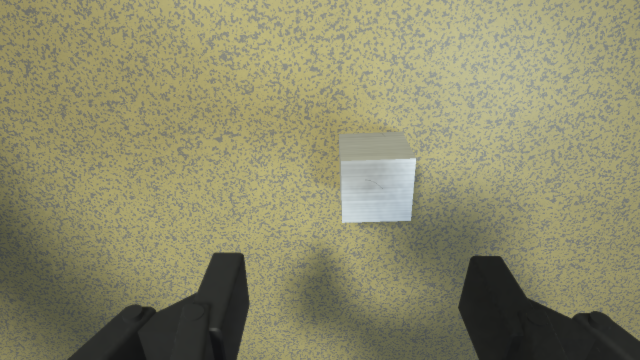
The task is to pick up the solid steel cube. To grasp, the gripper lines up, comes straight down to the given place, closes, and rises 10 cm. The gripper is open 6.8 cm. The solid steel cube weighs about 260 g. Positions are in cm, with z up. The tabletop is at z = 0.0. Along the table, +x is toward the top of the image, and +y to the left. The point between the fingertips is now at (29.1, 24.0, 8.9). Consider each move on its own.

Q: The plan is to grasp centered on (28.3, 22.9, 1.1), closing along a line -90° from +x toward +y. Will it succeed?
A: Yes.

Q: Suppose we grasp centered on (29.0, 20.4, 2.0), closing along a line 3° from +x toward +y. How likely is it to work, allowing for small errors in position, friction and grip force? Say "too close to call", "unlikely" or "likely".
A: likely

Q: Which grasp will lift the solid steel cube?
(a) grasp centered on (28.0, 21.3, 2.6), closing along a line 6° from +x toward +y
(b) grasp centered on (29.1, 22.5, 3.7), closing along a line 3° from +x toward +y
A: (a)

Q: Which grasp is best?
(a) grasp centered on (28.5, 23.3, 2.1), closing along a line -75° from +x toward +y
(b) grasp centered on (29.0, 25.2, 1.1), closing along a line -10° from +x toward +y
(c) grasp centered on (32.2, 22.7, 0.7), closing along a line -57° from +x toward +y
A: (a)

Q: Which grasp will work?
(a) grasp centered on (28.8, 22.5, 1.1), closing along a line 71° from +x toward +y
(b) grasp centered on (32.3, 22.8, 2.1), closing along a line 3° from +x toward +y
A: (a)

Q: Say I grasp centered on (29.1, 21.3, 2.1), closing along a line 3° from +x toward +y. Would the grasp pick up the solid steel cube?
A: Yes

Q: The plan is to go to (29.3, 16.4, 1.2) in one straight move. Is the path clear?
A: No.
